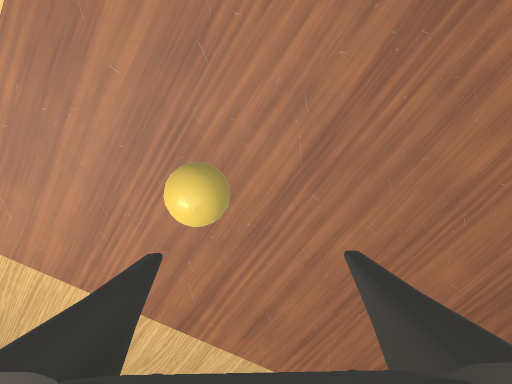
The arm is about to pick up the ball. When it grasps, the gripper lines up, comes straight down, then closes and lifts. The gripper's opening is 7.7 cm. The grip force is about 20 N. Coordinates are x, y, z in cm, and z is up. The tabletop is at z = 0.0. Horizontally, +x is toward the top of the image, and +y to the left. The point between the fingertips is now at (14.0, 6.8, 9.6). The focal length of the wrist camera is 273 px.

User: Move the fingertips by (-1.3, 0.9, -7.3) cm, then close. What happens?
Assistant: A finger hits the ball on the way in.
